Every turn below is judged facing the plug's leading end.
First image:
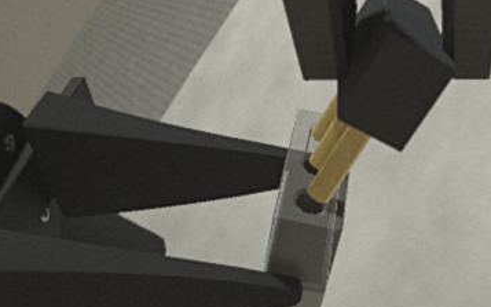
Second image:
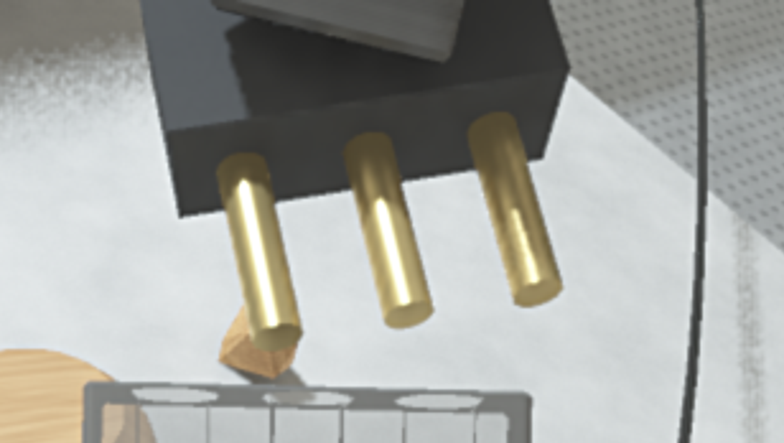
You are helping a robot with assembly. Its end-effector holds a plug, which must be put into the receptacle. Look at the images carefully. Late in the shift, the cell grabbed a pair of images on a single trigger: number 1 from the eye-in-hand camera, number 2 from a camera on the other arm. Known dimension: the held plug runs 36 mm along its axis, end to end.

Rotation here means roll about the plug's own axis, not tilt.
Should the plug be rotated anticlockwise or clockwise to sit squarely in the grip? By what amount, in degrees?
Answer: Anticlockwise, 9 deg

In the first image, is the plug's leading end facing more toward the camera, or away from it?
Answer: Away

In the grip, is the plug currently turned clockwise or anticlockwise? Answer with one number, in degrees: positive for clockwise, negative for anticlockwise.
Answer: 9
